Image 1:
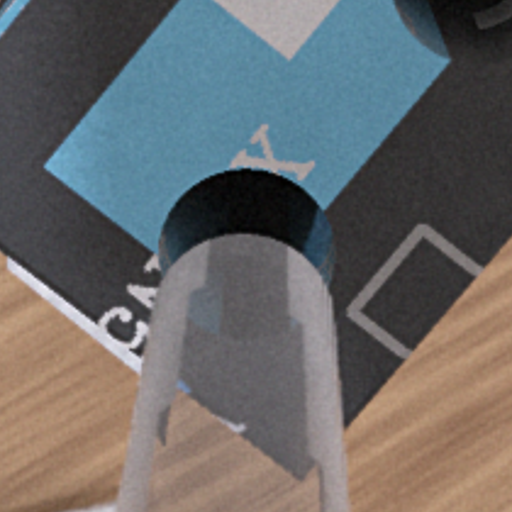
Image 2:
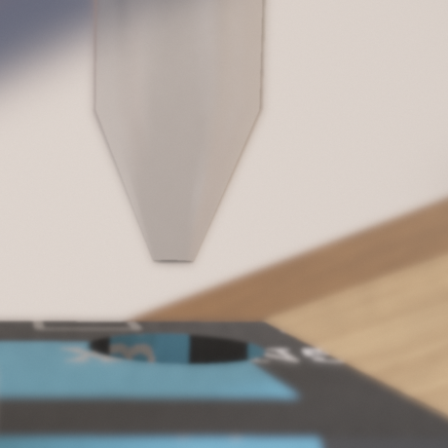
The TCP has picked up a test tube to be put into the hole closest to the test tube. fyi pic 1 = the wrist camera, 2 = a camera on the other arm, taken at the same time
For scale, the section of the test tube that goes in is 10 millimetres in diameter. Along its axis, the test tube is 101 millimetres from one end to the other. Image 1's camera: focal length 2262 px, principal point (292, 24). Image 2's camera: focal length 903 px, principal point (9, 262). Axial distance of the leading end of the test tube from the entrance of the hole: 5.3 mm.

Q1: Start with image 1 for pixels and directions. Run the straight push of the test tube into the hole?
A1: Yes. It's lined up and straight, so guide it straight in.
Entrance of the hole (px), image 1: (246, 254)
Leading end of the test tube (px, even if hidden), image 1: (244, 274)
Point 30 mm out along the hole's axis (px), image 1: (237, 433)
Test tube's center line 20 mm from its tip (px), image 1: (239, 392)
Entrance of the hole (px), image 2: (174, 347)
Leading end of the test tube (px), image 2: (173, 262)
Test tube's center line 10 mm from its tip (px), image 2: (176, 94)
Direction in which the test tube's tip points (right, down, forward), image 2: [0.00, 1.00, 0.08]
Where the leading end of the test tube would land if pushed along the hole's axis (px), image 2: (171, 348)
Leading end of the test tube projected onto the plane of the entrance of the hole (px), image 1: (246, 249)
